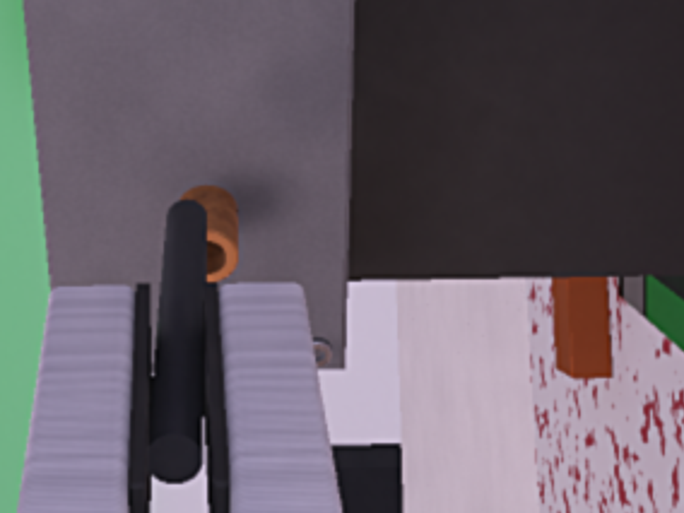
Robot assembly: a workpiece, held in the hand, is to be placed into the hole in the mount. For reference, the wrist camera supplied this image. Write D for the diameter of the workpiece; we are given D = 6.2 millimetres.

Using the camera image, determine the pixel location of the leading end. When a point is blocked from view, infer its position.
(187, 218)

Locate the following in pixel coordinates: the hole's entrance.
(206, 257)

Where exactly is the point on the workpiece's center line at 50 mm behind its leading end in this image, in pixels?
(177, 402)

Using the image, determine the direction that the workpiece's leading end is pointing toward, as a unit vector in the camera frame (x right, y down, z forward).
[0.01, -0.29, 0.96]

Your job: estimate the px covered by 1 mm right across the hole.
6.1

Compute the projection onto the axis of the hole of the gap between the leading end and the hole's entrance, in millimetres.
10.5 mm

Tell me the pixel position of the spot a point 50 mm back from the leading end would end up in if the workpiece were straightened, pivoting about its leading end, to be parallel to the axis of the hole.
(177, 456)

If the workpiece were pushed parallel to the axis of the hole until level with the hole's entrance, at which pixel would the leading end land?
(188, 181)

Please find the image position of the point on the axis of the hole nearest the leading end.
(205, 296)

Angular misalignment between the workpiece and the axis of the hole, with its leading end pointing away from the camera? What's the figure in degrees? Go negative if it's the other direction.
9

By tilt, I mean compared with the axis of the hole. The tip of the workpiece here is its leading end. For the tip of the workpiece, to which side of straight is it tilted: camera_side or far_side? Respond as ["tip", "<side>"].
["tip", "far_side"]

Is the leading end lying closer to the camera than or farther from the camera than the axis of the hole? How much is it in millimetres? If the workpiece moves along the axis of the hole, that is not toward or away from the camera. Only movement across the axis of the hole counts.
Closer, 14.4 mm

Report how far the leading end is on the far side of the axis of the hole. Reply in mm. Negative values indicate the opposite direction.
-14.4
